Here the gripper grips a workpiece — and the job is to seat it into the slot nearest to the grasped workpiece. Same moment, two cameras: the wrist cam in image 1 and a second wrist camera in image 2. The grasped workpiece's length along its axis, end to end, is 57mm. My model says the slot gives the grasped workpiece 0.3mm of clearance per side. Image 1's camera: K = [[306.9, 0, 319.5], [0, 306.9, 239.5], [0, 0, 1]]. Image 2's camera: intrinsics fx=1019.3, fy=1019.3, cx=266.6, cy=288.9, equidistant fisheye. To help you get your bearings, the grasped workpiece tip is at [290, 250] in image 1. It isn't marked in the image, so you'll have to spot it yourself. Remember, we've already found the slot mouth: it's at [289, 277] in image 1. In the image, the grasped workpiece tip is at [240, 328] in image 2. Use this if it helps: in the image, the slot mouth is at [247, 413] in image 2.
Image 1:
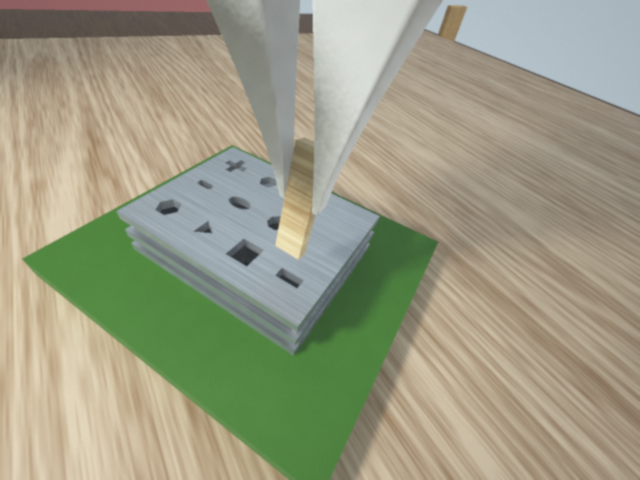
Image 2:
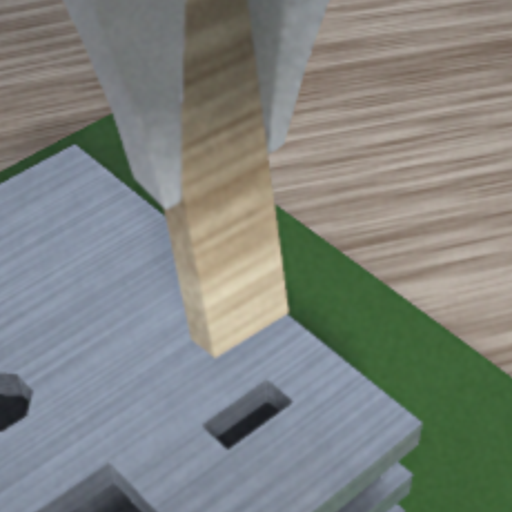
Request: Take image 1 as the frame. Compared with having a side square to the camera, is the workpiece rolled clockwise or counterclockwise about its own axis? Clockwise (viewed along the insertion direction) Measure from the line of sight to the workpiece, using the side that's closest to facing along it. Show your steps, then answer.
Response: Across its tip, its midline runs from [279, 243] to [301, 257]
Square to the camera, that would run from [276, 247] to [303, 253]
So it's rolled about 28° clockwise
So: Clockwise

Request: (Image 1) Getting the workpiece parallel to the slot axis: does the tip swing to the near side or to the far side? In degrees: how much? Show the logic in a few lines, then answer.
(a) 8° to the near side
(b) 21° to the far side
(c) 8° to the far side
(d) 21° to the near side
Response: If it were straight, the workpiece would be seen about 42° from end-on
It's seen about 50° from end-on
Its top leans 50 - 42 = 8° to the far side, so its tip points to the near side
So: c

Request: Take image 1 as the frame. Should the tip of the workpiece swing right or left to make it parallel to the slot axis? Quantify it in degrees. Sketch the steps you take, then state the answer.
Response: Tip at [290, 250]
50 mm back along its center line: [310, 161]
If it were straight, that would be at [297, 167]
The difference has a component of 13.0 px right
At about 2.45 px/mm, that's 13.0 / 2.45 = 5.3 mm
Its top leans asin(5.3 / 50) = 6° that way, so its tip points left
So: Right, 6°
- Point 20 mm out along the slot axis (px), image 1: [291, 255]
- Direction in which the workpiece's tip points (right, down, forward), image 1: [-0.23, 0.77, 0.60]
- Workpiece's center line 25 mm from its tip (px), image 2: [217, 193]
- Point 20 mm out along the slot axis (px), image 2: [245, 338]
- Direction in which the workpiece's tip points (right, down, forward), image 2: [0.11, 0.78, 0.61]
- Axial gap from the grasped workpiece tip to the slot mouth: 23.1 mm
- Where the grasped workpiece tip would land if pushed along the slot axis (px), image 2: [244, 417]
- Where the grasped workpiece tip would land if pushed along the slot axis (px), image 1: [287, 277]
